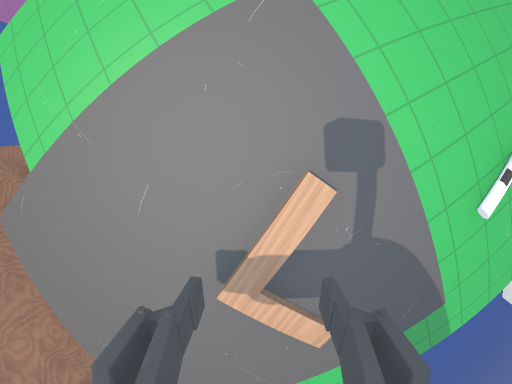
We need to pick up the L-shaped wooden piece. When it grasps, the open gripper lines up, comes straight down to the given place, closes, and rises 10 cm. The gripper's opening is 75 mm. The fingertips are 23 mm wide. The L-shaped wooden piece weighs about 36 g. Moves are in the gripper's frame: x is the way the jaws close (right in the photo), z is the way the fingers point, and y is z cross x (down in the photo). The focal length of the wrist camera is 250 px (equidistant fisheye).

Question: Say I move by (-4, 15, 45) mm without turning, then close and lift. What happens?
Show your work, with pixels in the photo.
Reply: Open fingertips: (212, 277) and (303, 278)
Their height above the table: 6 mm
Way in: clear.
The fingers overlap it by 4 mm from their tips.
Width at the pads: 42 mm
Once gripped, the pads press on it head-on.
Weight: about 36 g
Center of mass: (281, 281), 27 mm horizontally from the middle of where it's gripped
The pads can hold that.
Answer: It's held firmly, and lifts cleanly.

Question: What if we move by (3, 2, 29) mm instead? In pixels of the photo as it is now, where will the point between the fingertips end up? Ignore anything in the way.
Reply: (266, 275)

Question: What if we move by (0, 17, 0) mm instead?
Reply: (261, 315)

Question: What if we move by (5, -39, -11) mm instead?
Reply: (271, 246)

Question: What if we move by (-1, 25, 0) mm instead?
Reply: (259, 324)
